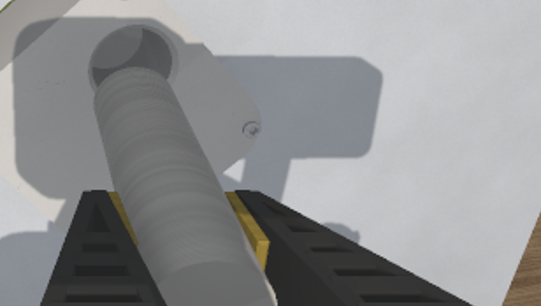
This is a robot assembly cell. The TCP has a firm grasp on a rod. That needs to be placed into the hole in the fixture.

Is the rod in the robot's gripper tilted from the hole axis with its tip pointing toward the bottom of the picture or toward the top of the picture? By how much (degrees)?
4° up
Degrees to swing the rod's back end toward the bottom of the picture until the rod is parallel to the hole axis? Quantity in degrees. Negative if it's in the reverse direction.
-4
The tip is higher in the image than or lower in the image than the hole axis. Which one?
lower
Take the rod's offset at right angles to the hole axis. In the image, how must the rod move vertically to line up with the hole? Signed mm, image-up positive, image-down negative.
+3.3 mm
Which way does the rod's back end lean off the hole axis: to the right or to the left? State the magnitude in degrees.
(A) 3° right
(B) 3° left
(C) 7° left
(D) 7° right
C
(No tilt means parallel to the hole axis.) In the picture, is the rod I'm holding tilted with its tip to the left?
No
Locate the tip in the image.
(133,102)
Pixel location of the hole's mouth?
(133,68)
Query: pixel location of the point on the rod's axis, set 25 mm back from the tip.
(157,165)
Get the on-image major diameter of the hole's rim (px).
83
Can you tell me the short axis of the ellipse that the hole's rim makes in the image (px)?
73
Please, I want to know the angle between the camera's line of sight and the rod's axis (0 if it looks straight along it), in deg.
32
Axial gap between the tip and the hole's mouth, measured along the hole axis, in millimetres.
13.1 mm
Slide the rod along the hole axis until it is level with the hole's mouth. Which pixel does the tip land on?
(117,80)
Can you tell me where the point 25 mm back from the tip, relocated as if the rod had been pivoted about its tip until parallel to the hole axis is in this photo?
(173,157)
